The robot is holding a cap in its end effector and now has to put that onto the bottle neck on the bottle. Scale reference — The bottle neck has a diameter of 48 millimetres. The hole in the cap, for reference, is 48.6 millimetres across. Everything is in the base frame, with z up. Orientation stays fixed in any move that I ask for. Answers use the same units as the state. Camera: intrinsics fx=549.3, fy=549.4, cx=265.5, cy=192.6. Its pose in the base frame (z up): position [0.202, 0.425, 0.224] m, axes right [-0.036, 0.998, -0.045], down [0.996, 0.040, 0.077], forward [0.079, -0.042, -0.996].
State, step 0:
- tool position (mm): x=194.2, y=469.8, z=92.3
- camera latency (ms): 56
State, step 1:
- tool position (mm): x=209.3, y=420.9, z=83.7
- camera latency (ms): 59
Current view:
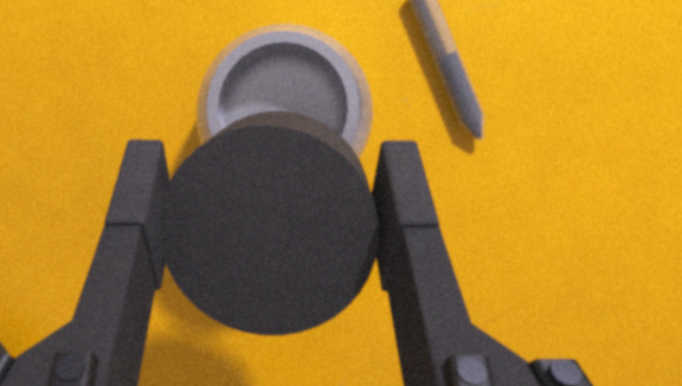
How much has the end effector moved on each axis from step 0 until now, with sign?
x=15.1, y=-48.9, z=-8.6
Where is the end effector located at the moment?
x=209.3, y=420.9, z=83.7
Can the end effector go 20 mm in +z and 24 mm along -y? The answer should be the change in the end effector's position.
x=0.0, y=-24.0, z=20.0
